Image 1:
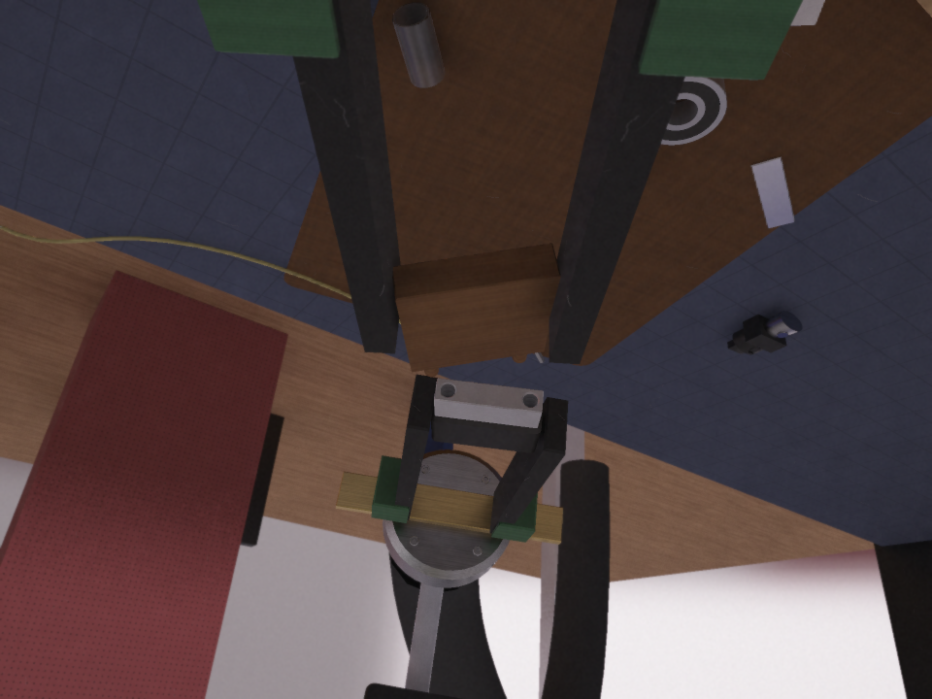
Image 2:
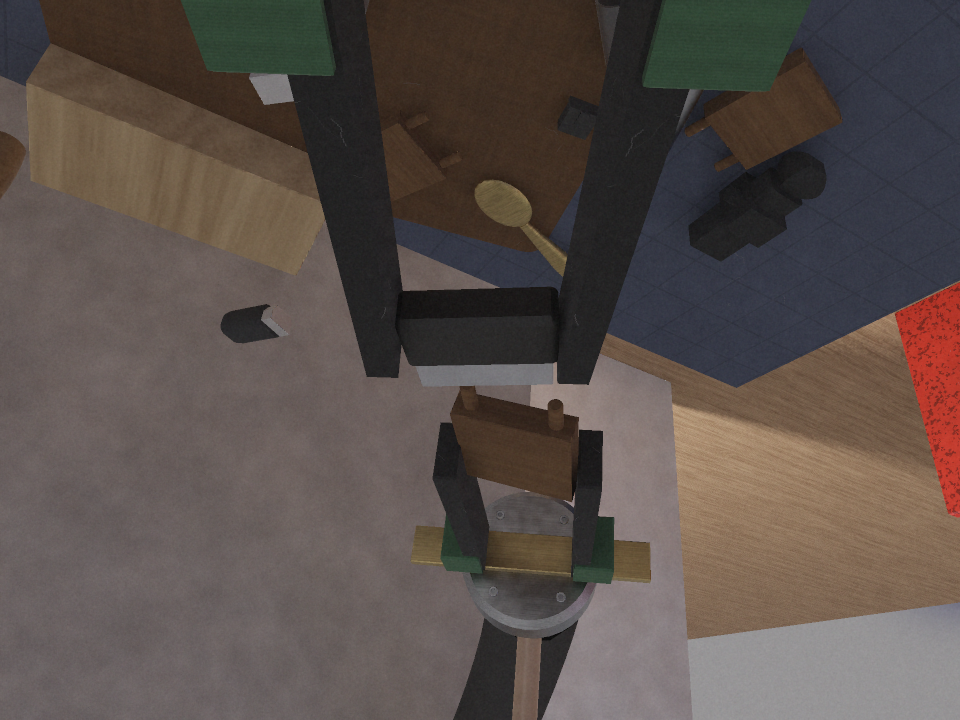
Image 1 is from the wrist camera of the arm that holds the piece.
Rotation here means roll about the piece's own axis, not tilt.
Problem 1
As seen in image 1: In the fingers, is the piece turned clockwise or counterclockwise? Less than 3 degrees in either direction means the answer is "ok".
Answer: Counterclockwise

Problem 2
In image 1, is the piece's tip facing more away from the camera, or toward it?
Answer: Away
